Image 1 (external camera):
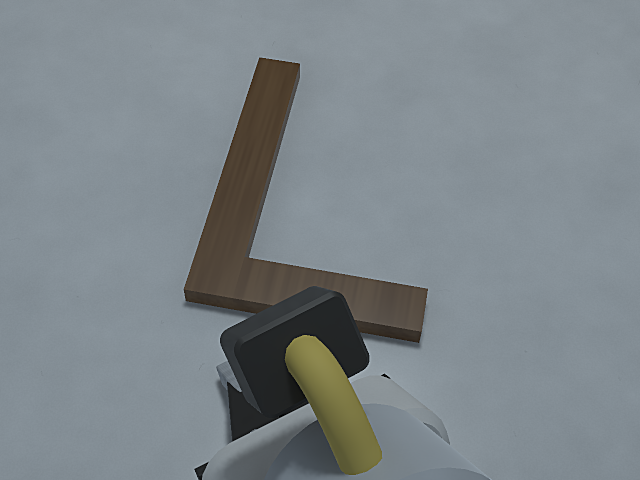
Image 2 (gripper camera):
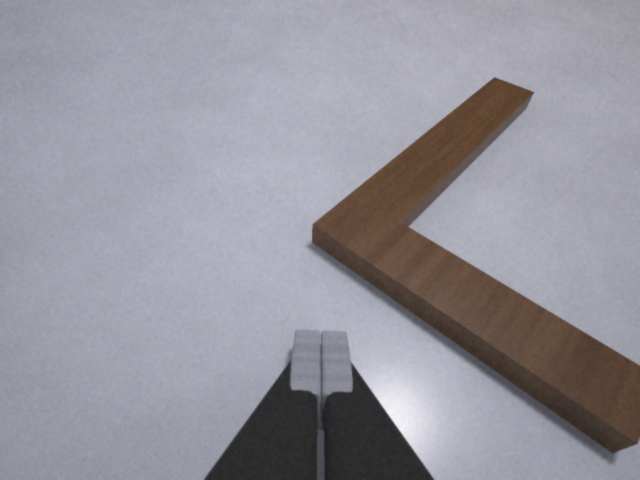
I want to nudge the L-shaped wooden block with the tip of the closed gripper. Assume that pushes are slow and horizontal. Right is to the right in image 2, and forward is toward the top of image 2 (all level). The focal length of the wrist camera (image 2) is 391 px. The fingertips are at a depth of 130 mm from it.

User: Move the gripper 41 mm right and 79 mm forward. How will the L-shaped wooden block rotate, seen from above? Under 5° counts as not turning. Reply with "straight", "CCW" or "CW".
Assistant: CW
